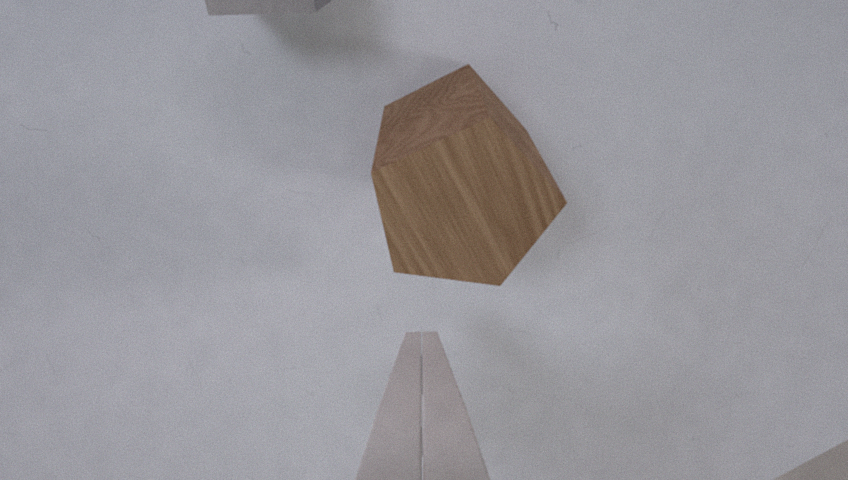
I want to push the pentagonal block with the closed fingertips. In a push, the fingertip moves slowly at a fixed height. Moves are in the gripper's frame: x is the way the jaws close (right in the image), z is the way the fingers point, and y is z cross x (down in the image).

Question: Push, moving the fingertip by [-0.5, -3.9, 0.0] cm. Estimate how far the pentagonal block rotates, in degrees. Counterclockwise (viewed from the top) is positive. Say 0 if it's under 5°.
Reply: -24

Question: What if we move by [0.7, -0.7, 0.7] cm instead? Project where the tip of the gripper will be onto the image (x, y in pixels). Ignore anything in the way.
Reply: [445, 313]
